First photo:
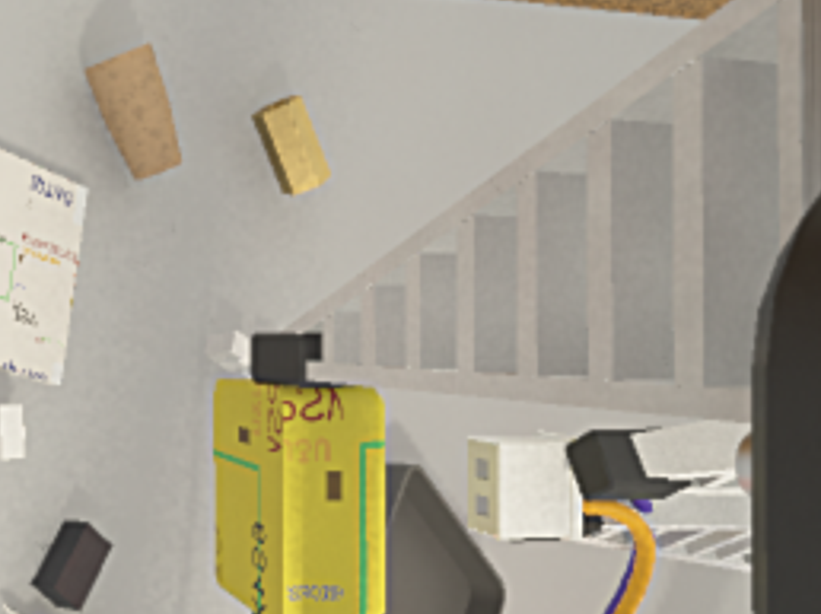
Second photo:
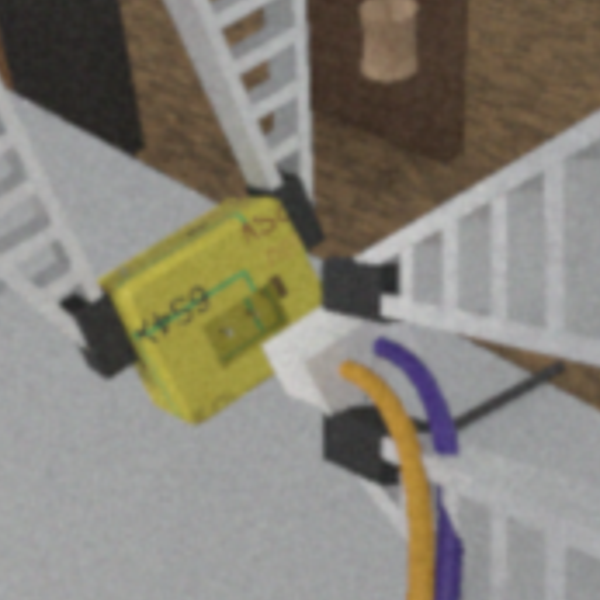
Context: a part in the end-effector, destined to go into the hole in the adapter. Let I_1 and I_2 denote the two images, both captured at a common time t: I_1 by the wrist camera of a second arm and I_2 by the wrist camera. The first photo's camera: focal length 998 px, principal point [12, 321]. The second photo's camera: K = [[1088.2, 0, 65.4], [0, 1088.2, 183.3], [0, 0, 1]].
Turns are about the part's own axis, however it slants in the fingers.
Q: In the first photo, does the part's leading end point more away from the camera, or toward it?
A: Toward
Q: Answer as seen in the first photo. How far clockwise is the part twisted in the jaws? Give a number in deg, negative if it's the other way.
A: 29
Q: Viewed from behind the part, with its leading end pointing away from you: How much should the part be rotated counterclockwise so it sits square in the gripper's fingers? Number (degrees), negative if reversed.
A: -29
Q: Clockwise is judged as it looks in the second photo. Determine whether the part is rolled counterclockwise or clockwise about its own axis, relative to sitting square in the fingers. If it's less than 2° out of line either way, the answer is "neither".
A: Counterclockwise
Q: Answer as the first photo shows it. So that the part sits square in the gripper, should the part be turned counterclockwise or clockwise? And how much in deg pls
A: Counterclockwise, 29°
